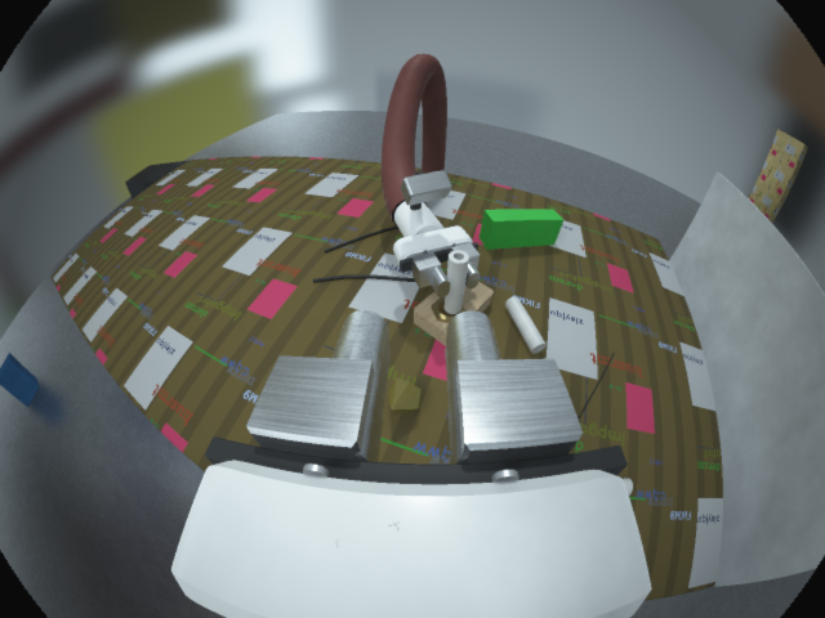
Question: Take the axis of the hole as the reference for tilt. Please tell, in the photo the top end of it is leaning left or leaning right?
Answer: left
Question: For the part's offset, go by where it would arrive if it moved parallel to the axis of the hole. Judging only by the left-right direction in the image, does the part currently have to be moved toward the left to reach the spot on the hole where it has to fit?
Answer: Yes
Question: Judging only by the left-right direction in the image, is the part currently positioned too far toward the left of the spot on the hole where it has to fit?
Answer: No
